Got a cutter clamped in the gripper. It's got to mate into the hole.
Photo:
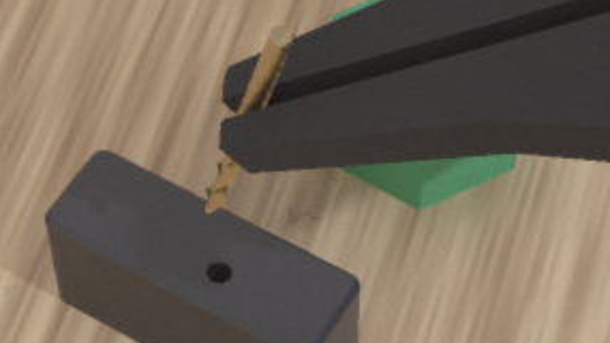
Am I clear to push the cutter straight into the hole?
No. Tilt the cutter's back end 13° to the left and 7° away from the viewer, pivoting on its leading end. Shift the cutter 0.07 cm to the right and 0.09 cm toward the viewer. Then guide it straight in.
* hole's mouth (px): [219, 271]
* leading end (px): [210, 204]
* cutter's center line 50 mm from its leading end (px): [272, 59]
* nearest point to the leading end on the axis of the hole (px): [215, 208]
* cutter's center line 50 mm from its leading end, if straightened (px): [198, 27]
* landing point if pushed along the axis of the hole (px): [215, 267]
